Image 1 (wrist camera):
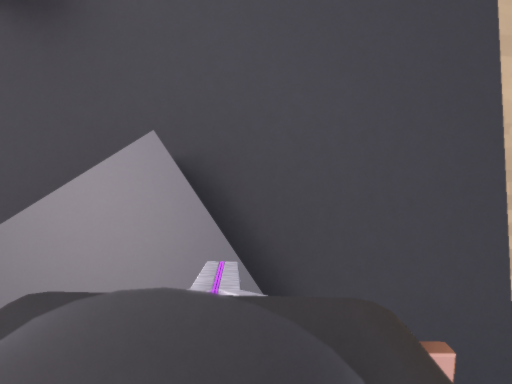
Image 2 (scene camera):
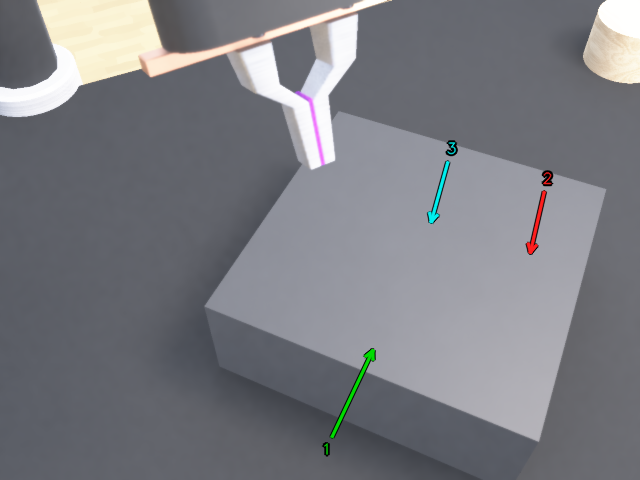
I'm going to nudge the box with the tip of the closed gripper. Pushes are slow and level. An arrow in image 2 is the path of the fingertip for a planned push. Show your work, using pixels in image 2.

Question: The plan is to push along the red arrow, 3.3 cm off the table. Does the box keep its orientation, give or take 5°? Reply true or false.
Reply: Center of mass: (413, 277)
Path: (544, 192) to (530, 252)
Looking along the push, its line passes 6.8 cm left of the center of mass.
Pushing on the left turns it clockwise.
Answer: false
